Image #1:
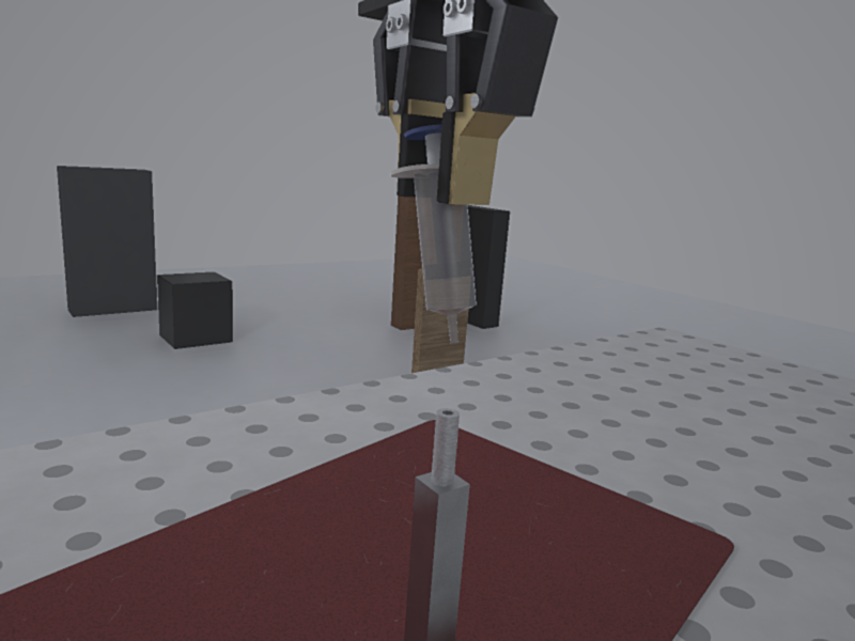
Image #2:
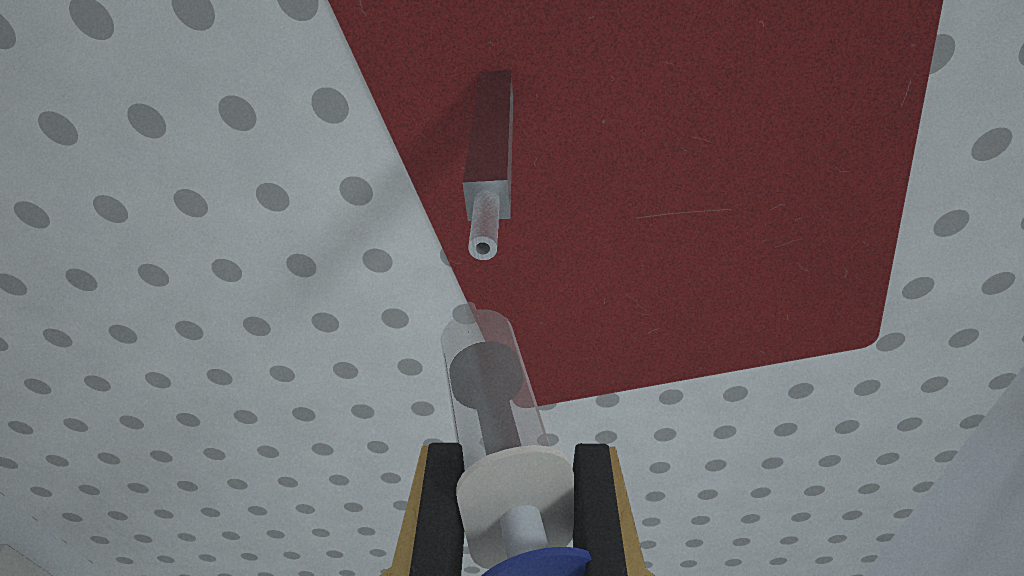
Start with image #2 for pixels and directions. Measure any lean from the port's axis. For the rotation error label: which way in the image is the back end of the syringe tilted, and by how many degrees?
Right, 12°

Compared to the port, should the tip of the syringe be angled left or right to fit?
Right.

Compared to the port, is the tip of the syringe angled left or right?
Left.

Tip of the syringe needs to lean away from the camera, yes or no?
No

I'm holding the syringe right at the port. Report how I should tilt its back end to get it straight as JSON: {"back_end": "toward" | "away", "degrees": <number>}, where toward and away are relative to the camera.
{"back_end": "away", "degrees": 5}

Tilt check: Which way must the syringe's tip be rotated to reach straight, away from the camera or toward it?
The tip must be rotated 5° toward the camera.

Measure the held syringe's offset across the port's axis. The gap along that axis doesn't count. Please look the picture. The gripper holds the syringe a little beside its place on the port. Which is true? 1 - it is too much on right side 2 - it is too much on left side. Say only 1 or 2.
2

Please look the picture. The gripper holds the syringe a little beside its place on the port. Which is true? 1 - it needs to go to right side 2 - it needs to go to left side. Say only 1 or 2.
1

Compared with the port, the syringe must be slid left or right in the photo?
Right

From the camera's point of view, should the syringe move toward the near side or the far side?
Toward the far side.

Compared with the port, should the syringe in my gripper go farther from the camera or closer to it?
It should go farther from the camera.
